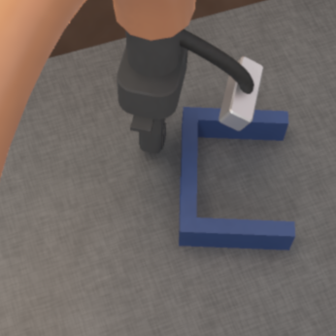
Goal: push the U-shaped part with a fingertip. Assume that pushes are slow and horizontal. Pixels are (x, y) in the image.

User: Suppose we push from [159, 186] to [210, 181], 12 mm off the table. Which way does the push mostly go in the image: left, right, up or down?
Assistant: right

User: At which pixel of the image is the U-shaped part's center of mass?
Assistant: [219, 176]

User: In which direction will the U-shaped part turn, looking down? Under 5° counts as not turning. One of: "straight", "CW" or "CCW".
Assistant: straight
